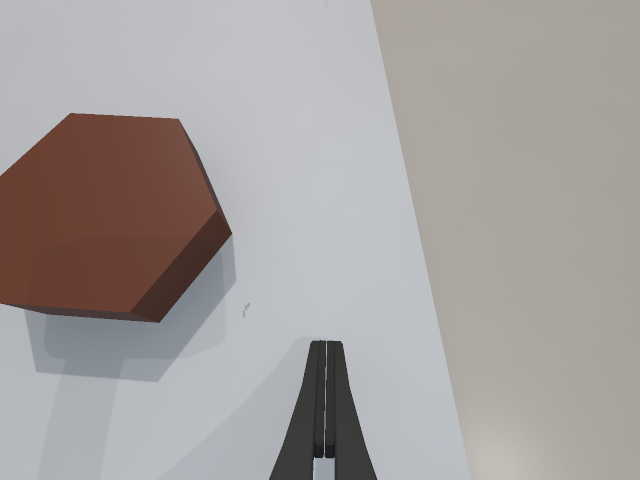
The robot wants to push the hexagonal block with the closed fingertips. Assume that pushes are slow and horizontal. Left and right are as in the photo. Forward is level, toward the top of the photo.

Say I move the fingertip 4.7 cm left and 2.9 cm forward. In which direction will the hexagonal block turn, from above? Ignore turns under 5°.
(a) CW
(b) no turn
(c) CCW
b

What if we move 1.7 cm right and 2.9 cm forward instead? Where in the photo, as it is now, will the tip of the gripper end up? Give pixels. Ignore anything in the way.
[384, 247]

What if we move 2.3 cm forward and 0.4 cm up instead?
[326, 261]

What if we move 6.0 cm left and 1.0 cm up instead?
[86, 343]

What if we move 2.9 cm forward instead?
[325, 246]

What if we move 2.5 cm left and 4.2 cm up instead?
[179, 326]

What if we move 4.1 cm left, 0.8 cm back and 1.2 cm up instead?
[152, 378]
